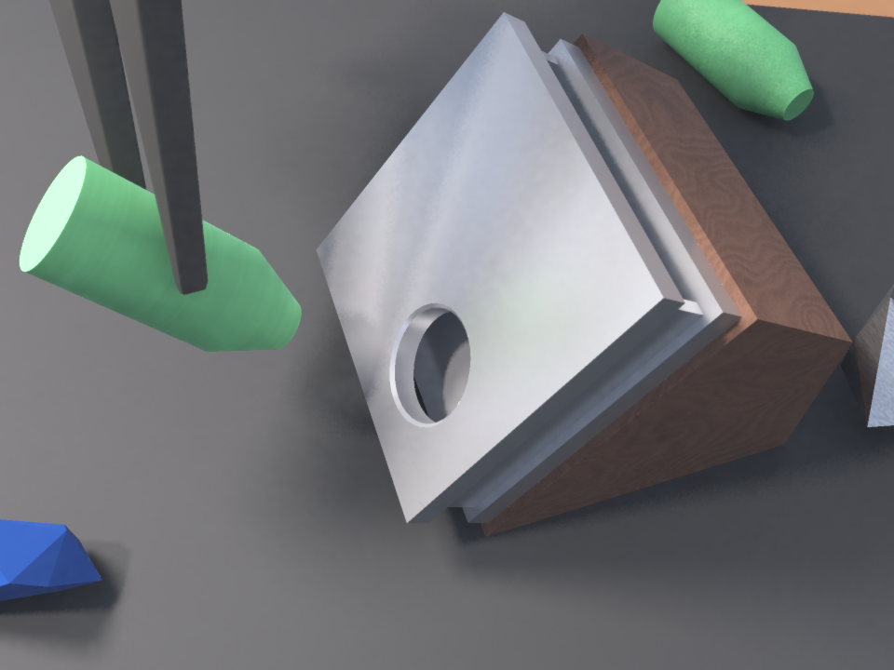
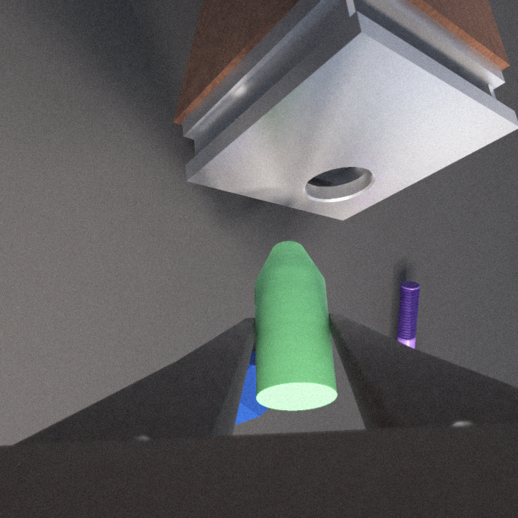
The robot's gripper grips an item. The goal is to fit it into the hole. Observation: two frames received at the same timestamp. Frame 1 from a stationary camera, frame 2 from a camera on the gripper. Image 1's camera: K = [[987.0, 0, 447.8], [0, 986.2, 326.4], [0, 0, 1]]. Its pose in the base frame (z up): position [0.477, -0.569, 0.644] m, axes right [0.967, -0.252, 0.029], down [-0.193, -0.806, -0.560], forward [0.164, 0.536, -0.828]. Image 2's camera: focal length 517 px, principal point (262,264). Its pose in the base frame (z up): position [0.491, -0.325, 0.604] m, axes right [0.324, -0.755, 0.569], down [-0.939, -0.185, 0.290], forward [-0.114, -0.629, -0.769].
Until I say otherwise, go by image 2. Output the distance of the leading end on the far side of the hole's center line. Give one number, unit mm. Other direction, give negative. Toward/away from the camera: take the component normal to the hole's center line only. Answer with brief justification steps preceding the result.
Image 2: leading end at (287,250), hole at (339,185)
Image 1: leading end at (285,325), hole at (428,364)
Let g be the gap along the axis, d the offset away from image 2's camera, and s the offset to the right in image 2
s ≈ -21.9 mm
In image 2 it looks 18.6 mm out along the axis: 0.9 g + 0.44 d + 0.03 s = 18.6
In image 1 it looks -4.2 mm across the axis (down is positive): 1.0 d + 0.03 s = -4.2
Solving: g = 23.1 mm, d = -3.5 mm
=> -3.5

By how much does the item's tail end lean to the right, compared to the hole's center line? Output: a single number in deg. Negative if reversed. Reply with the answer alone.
-3

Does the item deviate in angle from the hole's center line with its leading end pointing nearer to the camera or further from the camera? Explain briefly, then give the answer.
If it were straight, the item would be seen about 70° from end-on
It's seen about 55° from end-on
Its tail end leans 70 - 55 = 15° nearer to the camera, so its leading end points further from the camera
=> Further

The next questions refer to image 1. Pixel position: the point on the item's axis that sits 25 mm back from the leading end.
(184,277)

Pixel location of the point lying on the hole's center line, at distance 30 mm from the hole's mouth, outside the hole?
(310,348)

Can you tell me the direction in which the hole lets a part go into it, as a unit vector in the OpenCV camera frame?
[0.75, 0.13, 0.65]

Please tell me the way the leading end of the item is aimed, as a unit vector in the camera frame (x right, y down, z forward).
[0.71, 0.39, 0.58]

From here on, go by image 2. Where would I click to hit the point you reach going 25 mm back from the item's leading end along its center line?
(291,313)

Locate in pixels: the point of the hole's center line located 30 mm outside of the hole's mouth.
(353,261)

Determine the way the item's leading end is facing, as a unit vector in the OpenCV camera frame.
[-0.02, -0.83, 0.56]

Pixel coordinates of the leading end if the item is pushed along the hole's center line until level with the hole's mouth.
(279,191)

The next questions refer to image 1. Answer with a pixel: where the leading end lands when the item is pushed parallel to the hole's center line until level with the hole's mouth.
(371,338)
